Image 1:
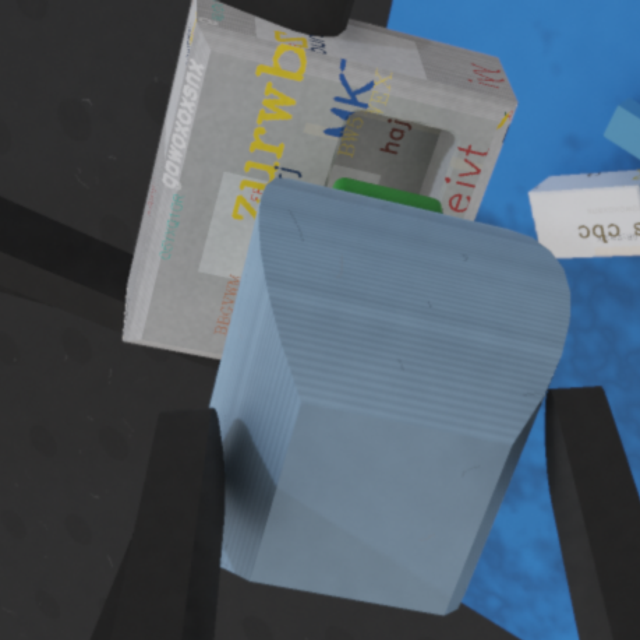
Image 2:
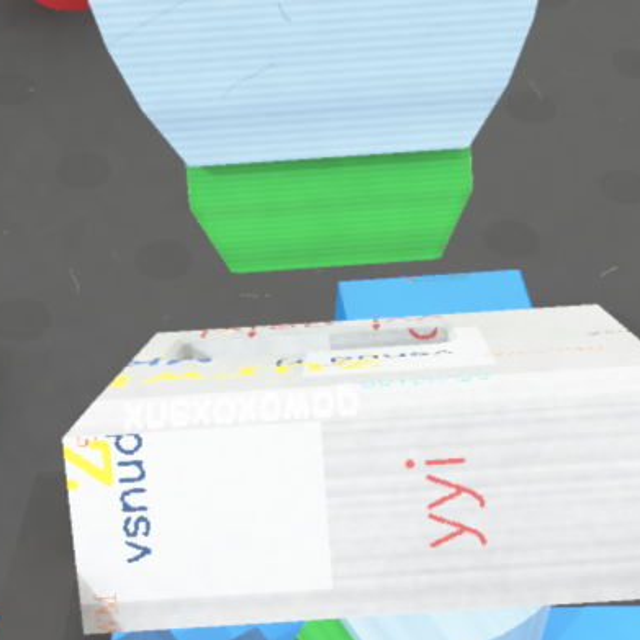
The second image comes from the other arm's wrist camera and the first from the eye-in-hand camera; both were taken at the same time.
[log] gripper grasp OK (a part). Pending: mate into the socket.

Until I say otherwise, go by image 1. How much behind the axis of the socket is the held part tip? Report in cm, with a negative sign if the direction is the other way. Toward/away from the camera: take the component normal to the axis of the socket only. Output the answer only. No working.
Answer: 0.14
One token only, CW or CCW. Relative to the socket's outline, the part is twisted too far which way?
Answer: CCW
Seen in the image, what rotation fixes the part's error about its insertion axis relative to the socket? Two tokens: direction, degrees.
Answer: clockwise 2
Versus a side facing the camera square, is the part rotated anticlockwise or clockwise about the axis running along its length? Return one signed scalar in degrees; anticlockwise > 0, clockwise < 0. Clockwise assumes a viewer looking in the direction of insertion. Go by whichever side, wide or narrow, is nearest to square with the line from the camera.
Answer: -17
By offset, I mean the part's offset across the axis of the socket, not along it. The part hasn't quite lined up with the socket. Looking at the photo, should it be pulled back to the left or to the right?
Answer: It should be pulled back to the right.
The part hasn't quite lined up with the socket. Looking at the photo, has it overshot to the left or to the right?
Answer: It has overshot to the left.
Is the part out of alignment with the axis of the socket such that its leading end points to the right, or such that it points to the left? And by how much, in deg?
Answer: right, 4 deg
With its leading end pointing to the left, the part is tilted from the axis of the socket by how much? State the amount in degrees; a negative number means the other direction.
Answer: -4
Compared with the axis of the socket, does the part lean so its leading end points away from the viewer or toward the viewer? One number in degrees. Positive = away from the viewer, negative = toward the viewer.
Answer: 2
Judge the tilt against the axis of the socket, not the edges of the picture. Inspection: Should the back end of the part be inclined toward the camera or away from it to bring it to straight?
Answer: The back end should be inclined 2° away from the camera.
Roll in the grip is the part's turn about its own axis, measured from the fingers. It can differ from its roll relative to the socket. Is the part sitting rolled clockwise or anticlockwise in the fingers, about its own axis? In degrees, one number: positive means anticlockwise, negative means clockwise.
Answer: -18
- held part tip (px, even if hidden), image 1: [364, 249]
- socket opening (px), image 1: [378, 207]
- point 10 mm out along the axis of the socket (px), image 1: [387, 248]
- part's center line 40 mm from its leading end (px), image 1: [374, 454]
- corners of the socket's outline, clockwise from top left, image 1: [351, 109], [460, 135], [403, 296], [300, 275]
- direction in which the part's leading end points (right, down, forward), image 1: [-0.04, -0.57, 0.82]
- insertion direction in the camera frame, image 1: [-0.11, -0.58, 0.80]
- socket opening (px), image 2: [311, 339]
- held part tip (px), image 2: [335, 256]
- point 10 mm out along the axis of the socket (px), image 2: [302, 217]
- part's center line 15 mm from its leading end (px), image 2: [321, 66]
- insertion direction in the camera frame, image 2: [0.06, 0.97, 0.22]
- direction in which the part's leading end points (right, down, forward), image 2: [0.06, 0.96, 0.29]
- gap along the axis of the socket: 0.69 cm
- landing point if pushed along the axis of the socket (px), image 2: [340, 340]
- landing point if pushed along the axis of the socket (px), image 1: [359, 221]
